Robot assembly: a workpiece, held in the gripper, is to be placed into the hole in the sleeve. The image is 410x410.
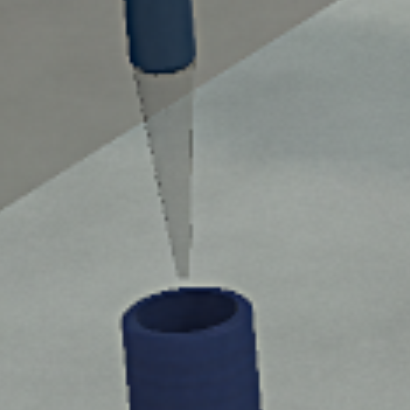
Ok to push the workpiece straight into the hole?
Yes. It's lined up and straight, so slide it straight in.
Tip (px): [183, 276]
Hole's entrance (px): [186, 311]
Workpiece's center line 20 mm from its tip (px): [169, 124]
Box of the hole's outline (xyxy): [134, 290, 238, 333]
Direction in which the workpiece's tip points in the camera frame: [0.04, 0.95, 0.30]
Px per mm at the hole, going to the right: 8.2
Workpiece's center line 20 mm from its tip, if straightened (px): [169, 124]
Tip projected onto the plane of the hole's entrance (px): [186, 311]
